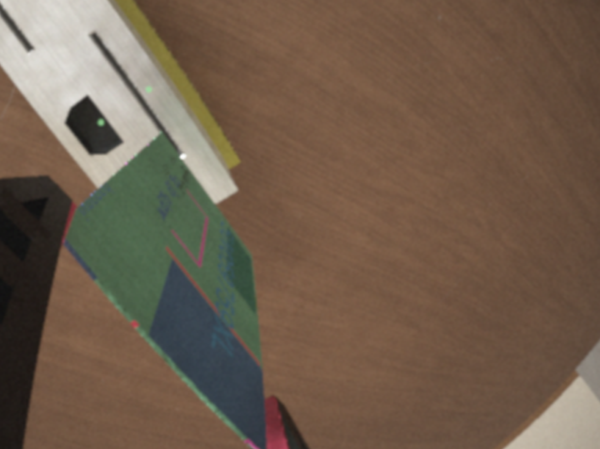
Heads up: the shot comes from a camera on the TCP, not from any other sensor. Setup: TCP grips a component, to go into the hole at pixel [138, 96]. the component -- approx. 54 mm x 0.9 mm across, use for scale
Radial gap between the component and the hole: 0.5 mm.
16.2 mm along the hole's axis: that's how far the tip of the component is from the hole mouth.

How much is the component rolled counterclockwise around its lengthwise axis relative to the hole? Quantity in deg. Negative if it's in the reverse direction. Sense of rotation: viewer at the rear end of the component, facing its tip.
4

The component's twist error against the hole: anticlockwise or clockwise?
The twist error is anticlockwise.

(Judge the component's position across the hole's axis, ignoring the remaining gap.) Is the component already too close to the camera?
No

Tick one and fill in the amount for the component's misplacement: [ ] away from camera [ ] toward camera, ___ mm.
Away from camera, 34.1 mm

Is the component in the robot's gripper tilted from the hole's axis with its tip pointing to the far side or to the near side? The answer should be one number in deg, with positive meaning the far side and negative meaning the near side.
9

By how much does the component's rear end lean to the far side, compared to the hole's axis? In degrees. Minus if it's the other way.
-9

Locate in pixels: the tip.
(208, 196)

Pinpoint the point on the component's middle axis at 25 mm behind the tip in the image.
(203, 222)

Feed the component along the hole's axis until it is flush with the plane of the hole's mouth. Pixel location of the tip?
(203, 177)
